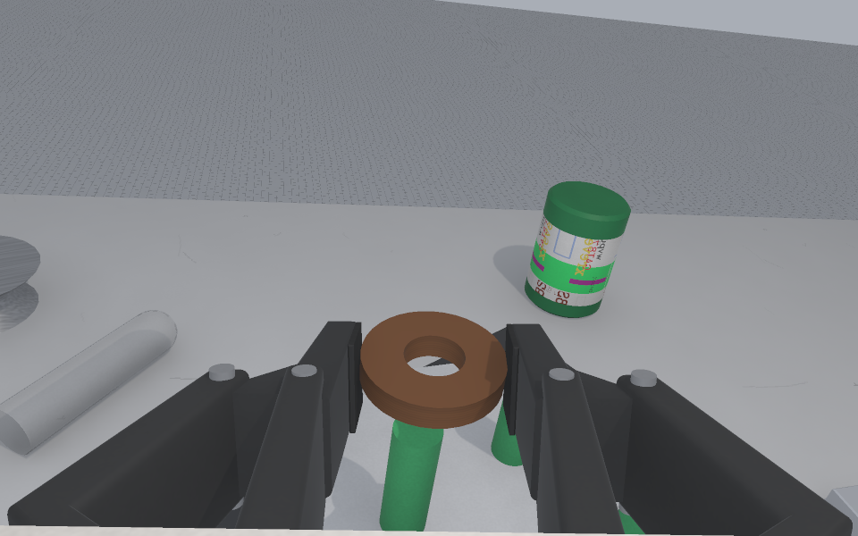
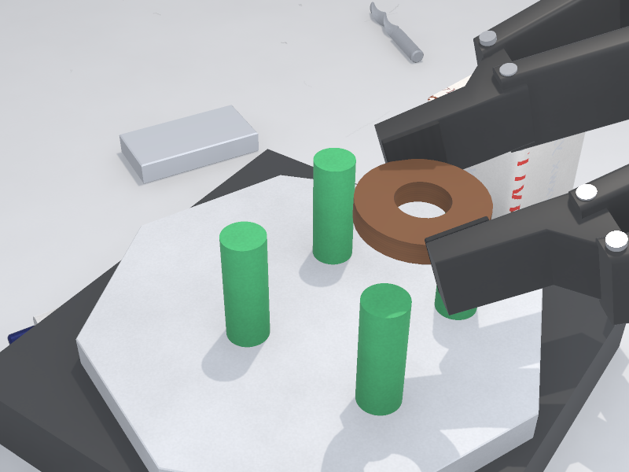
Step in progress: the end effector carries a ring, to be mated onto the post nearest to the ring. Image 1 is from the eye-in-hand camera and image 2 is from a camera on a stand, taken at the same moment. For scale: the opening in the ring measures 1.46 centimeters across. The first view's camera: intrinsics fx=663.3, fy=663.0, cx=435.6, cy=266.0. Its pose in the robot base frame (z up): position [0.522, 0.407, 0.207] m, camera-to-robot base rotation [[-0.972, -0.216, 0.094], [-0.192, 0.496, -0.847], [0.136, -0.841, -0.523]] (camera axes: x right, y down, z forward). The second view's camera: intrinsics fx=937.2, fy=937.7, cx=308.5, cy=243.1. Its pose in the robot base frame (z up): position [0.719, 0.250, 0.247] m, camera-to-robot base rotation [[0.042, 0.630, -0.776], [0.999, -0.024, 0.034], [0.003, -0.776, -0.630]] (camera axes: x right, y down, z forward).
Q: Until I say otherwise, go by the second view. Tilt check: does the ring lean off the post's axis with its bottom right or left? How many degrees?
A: left, 1.2 degrees

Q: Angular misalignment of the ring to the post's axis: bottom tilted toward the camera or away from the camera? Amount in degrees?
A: away, 1.8 degrees

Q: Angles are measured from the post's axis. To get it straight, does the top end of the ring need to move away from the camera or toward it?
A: Away

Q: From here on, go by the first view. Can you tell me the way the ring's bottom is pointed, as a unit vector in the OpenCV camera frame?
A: [-0.10, 0.84, 0.53]

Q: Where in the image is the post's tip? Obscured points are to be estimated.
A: (418, 428)

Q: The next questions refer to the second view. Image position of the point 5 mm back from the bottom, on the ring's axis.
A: (422, 204)

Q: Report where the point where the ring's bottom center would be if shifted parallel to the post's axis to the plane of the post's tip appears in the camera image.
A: (413, 295)

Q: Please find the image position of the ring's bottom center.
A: (420, 219)

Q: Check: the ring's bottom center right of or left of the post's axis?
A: right

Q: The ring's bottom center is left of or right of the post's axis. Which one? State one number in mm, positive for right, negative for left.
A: 7.2

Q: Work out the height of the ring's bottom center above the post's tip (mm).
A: 25.7 mm

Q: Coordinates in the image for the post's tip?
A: (385, 300)

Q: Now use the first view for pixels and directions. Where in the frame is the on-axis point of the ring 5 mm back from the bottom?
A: (434, 360)

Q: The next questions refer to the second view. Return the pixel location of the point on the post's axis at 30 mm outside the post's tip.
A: (392, 211)

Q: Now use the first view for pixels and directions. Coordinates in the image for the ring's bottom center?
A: (431, 376)

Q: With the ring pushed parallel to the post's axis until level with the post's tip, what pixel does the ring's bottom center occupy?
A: (418, 450)

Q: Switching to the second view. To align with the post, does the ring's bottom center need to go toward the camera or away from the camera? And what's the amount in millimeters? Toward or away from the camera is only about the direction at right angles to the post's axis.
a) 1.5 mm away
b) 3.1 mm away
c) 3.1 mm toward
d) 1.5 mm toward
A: c

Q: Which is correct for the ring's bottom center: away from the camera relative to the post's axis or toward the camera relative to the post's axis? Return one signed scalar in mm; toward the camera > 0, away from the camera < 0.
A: -3.1

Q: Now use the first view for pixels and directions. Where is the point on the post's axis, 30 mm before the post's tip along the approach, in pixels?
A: (433, 341)
